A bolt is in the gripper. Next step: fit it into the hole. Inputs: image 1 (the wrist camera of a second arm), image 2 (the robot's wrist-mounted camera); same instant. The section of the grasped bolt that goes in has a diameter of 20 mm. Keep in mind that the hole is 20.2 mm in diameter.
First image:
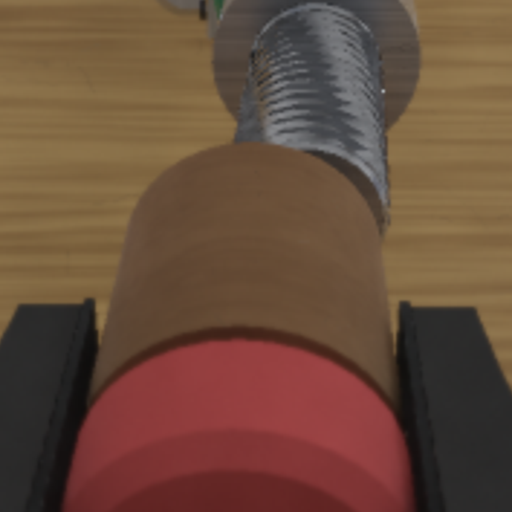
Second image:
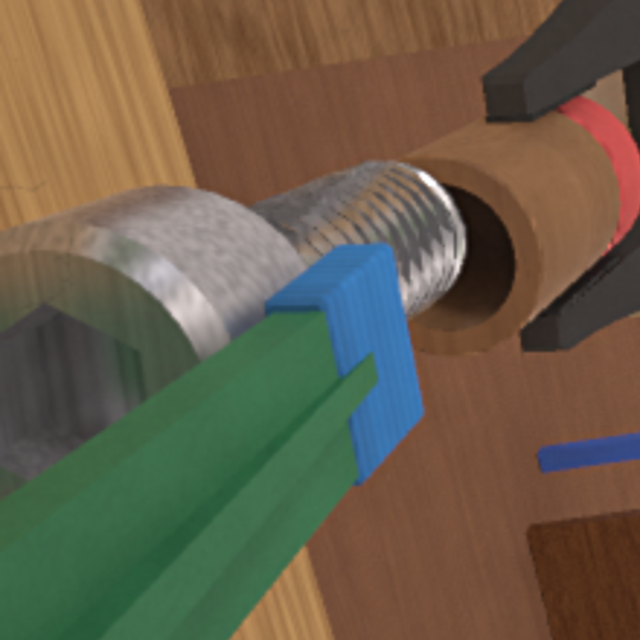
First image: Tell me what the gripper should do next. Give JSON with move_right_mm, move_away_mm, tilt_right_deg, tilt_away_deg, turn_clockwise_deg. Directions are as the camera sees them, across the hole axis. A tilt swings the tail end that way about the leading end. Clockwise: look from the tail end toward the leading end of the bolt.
{"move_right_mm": -5.8, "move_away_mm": -1.1, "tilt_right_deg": -3, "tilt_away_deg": 1, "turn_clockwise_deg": 0}
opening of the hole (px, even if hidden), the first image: (252, 256)
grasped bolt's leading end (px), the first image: (305, 219)
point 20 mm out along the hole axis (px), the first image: (256, 171)
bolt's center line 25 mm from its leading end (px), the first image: (311, 125)
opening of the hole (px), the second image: (441, 257)
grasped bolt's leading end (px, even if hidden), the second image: (391, 236)
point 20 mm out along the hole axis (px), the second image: (372, 305)
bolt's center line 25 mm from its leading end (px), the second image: (291, 287)
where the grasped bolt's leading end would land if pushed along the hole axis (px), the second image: (426, 215)
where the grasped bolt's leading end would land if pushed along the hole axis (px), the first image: (306, 265)
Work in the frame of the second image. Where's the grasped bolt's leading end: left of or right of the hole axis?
left
